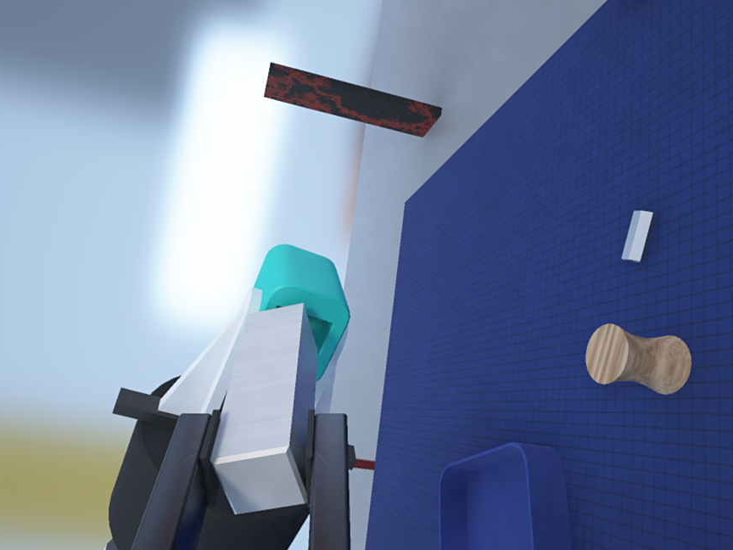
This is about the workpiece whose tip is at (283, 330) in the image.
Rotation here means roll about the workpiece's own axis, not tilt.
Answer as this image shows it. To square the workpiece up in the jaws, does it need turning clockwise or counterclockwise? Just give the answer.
Clockwise
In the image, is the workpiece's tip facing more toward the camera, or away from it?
Away
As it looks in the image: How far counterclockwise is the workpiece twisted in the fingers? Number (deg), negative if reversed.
+13
